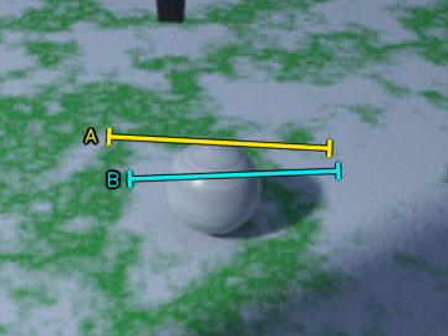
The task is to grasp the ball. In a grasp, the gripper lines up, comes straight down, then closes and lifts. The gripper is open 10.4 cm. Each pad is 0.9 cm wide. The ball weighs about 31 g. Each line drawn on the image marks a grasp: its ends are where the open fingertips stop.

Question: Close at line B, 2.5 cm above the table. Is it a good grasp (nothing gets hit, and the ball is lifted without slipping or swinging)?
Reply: Yes
